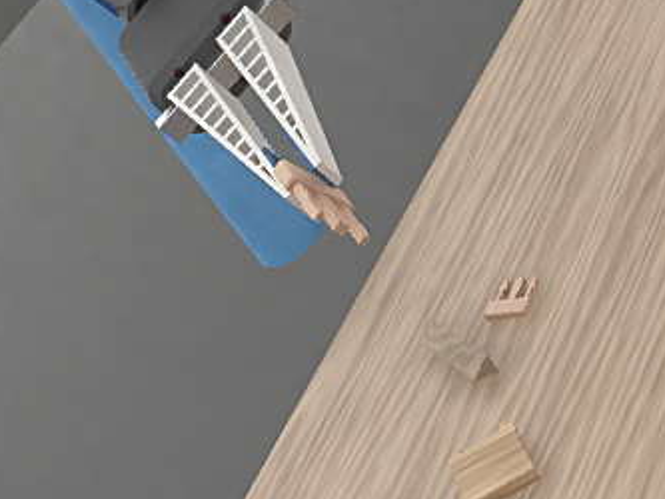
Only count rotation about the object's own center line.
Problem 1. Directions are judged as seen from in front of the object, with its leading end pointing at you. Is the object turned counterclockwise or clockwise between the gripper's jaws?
Counterclockwise
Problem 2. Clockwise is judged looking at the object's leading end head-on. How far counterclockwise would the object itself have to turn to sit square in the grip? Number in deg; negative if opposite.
-10
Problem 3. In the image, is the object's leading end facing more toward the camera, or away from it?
Toward
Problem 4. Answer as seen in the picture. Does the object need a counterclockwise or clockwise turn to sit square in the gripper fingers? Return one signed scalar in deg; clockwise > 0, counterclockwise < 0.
10
